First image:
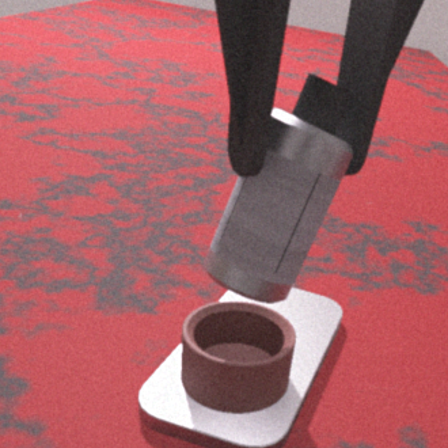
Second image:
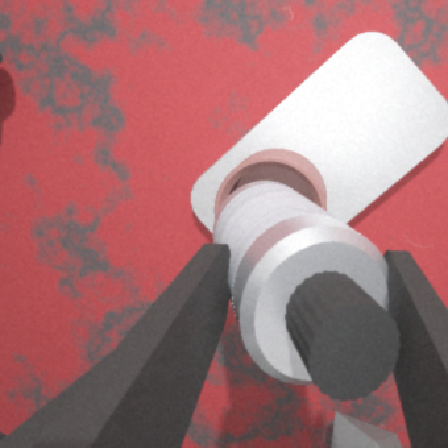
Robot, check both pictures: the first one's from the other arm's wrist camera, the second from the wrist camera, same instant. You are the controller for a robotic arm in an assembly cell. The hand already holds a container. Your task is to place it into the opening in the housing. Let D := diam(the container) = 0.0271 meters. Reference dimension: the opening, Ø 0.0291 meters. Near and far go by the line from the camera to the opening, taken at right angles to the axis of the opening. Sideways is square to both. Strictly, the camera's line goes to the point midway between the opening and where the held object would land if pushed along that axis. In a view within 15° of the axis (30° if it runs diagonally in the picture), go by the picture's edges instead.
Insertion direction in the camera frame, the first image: [-0.16, 0.84, 0.52]
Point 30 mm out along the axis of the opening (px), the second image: (252, 249)
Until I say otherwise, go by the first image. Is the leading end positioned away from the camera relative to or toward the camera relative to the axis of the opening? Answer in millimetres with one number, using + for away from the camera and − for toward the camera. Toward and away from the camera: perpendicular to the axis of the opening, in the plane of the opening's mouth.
0.5
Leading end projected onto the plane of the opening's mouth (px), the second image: (269, 210)
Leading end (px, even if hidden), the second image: (261, 227)
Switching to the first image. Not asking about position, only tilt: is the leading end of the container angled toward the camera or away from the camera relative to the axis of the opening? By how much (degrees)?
Toward, 13°
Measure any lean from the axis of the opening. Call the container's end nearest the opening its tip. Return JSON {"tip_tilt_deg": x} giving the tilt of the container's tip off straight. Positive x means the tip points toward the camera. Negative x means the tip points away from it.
{"tip_tilt_deg": 13}
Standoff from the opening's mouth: 16.1 mm
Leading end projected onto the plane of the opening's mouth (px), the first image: (239, 329)
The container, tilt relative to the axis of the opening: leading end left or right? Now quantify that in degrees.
Left, 17°
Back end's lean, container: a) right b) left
a
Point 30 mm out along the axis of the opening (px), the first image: (249, 245)
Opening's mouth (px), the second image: (269, 212)
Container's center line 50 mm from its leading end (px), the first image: (312, 128)
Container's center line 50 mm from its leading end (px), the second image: (324, 310)
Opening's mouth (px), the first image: (240, 330)
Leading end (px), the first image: (243, 285)
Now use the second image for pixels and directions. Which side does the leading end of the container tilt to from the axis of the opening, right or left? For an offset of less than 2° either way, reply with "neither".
Left
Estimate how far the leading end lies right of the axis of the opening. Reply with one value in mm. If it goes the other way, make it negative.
-0.3
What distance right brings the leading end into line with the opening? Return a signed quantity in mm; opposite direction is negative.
0.3
